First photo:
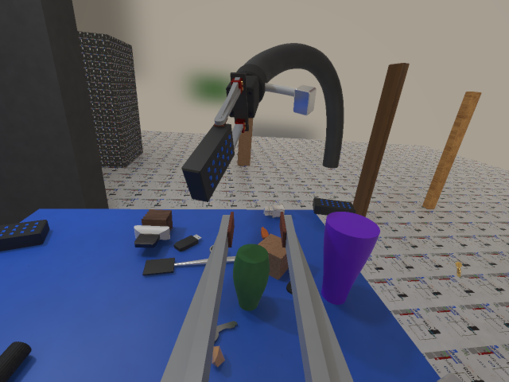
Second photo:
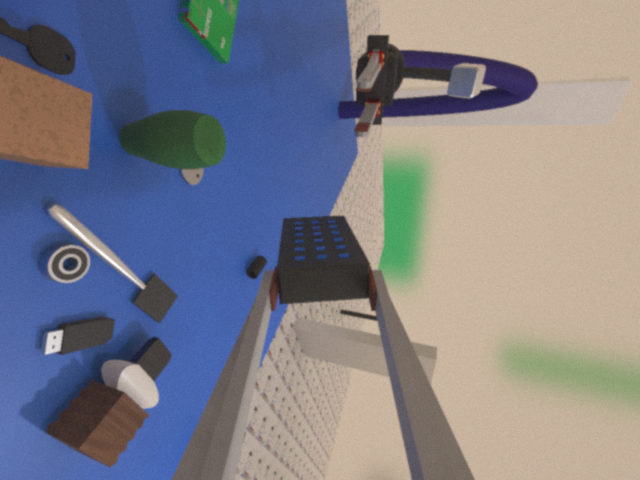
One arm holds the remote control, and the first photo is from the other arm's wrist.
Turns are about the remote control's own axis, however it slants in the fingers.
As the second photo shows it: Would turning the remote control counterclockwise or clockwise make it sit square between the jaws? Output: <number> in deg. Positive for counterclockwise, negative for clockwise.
-1.4
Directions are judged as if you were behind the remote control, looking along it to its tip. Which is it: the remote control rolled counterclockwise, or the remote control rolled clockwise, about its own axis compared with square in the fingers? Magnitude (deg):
counterclockwise, 1.4 degrees
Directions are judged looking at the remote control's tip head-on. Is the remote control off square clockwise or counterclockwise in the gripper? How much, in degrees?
clockwise, 1.4 degrees
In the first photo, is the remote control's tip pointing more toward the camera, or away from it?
toward
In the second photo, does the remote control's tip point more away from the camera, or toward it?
away
